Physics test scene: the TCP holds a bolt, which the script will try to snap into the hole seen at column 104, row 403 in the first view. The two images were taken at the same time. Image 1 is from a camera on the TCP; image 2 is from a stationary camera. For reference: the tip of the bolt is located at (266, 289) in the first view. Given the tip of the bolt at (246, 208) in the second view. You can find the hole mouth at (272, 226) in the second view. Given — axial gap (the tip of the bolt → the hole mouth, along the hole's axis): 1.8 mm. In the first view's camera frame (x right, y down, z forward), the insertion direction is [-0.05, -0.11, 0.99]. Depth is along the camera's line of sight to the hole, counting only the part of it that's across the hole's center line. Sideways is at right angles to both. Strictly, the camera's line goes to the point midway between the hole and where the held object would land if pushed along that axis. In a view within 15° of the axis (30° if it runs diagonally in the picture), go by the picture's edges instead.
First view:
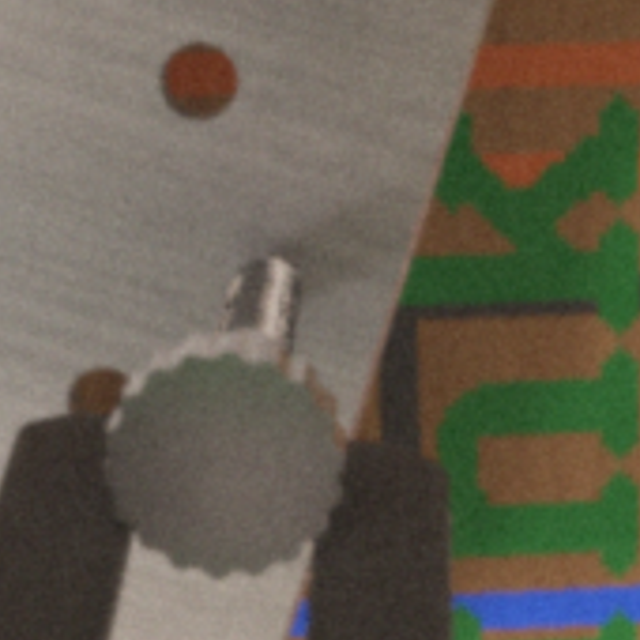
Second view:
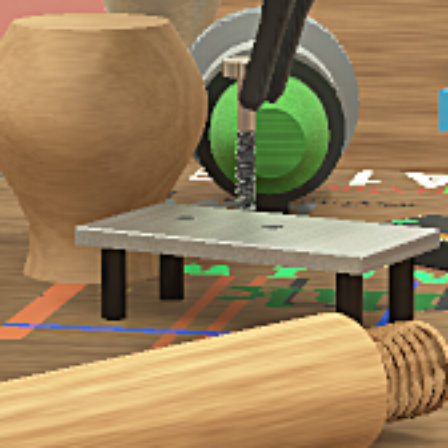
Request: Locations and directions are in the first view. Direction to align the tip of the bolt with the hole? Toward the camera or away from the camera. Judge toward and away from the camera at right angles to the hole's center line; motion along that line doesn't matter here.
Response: away
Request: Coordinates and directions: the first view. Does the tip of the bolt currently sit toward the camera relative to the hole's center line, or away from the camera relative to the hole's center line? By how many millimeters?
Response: toward, 10.2 mm
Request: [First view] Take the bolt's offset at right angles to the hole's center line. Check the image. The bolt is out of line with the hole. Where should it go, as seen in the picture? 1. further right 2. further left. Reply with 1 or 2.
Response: 2
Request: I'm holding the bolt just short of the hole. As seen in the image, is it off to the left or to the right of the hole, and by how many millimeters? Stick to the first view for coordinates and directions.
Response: To the right, 6.4 mm
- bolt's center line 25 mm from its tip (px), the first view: (232, 429)
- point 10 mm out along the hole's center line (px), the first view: (78, 458)
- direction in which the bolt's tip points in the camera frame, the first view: [-0.04, -0.12, 0.99]
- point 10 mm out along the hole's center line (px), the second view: (272, 176)
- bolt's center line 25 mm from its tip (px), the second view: (246, 84)
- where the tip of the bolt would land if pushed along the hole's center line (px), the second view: (246, 217)
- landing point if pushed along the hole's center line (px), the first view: (268, 282)
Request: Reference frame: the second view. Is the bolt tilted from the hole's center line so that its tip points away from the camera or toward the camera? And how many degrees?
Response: 0°
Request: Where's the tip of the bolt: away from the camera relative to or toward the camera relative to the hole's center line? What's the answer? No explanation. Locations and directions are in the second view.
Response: away
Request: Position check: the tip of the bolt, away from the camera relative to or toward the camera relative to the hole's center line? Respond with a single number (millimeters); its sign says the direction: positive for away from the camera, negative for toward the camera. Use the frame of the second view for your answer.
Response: 10.8
